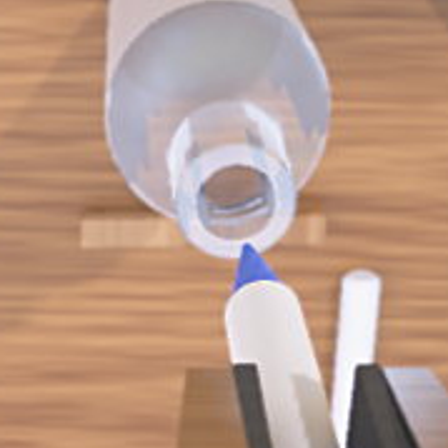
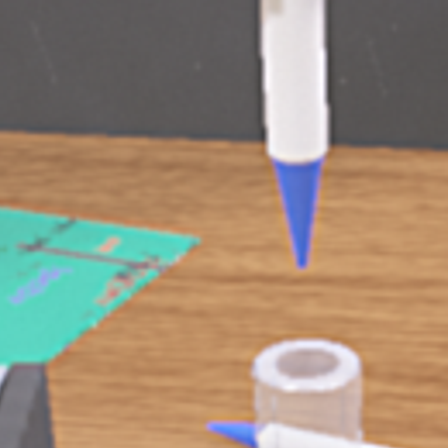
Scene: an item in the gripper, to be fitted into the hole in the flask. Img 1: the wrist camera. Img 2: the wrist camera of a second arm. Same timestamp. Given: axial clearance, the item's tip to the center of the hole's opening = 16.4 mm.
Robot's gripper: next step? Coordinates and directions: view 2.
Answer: It's lined up and straight, so guide it straight in.
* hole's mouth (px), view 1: (236, 203)
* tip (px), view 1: (247, 248)
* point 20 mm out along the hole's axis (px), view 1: (249, 266)
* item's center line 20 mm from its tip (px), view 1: (264, 323)
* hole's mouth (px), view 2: (306, 363)
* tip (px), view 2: (302, 266)
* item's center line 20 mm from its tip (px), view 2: (297, 136)
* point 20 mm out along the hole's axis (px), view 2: (302, 241)
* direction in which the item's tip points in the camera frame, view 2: [0.02, 0.85, 0.52]
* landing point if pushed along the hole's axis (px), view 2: (305, 365)
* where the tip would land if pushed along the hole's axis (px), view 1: (236, 197)
